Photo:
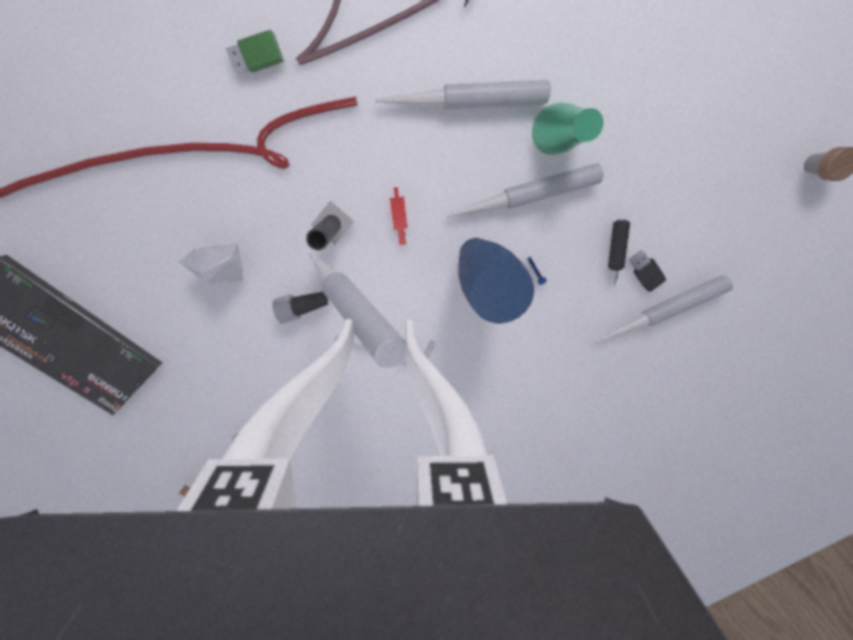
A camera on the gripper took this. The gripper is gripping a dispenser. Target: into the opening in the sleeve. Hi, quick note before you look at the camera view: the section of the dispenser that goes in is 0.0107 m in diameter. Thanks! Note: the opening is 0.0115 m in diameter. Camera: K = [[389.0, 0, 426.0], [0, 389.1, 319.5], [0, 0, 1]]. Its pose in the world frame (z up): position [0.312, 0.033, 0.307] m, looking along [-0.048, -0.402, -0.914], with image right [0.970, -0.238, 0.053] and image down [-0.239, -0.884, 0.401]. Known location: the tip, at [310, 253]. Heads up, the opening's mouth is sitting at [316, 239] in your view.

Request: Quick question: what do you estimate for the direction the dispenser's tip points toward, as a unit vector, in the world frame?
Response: [-0.41, 0.25, -0.88]
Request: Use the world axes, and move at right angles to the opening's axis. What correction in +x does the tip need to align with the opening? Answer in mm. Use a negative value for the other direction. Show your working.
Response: Move right ≈ 4.8 mm, along [0.97, -0.24, 0.00]
Move down in the image ≈ -8.7 mm, along [-0.24, -0.97, 0.00]
x: 4.8 × 0.97 + -8.7 × -0.24 = 6.7 mm
Final answer: 6.7
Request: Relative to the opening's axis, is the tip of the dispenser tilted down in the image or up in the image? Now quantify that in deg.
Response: up, 8 degrees
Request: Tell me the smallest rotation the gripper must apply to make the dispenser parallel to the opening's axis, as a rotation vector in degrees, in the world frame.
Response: [-15, -24, 0]
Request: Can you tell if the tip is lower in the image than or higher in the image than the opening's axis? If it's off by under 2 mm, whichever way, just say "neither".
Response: lower
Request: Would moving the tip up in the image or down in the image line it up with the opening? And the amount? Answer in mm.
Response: up, 8.7 mm
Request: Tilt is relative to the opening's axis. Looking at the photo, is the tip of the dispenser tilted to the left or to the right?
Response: To the left.
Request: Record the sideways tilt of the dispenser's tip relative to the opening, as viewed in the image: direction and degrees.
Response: Left, 27°
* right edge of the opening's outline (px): [326, 239]
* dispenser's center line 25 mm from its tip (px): [322, 269]
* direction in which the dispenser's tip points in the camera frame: [-0.50, -0.47, 0.72]
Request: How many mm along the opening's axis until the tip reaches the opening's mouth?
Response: Unclear at this size: probably 0 to 23 mm. A closer look would settle it.
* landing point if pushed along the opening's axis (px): [310, 253]
